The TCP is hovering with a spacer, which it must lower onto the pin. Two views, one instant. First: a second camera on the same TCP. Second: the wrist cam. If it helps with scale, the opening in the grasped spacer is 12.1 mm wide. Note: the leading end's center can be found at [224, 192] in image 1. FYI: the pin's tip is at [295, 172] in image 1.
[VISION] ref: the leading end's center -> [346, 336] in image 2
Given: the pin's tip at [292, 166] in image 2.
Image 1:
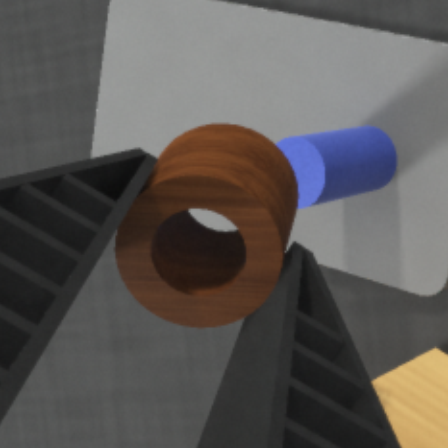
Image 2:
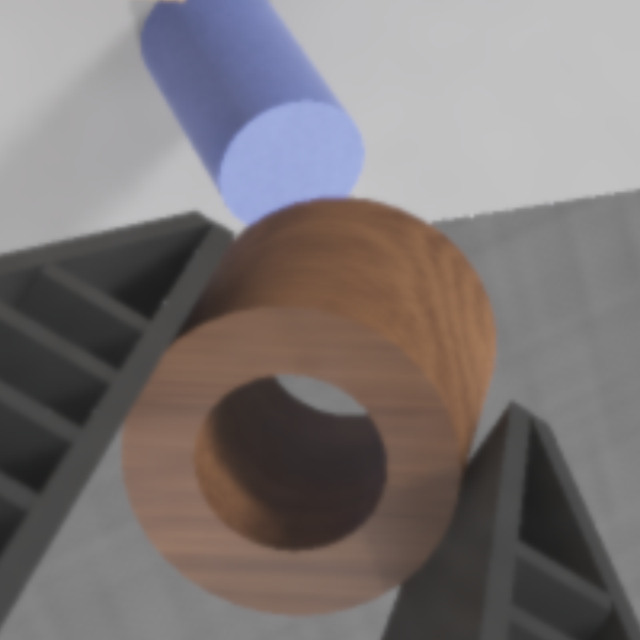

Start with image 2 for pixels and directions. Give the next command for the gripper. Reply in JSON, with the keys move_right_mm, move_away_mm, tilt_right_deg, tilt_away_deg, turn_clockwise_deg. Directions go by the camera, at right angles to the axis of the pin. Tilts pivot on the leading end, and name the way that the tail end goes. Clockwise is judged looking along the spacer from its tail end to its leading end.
{"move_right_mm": 3.2, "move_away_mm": 1.2, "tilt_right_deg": 20, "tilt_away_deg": 25, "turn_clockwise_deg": 0}
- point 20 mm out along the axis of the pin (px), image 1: [215, 188]
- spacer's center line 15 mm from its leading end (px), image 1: [205, 237]
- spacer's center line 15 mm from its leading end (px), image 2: [304, 431]
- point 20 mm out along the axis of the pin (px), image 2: [381, 305]
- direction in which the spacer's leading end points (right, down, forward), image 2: [0.00, -0.25, 0.97]
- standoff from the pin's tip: 22 mm
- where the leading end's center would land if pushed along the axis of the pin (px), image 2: [250, 178]
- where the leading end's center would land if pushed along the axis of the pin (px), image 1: [312, 174]
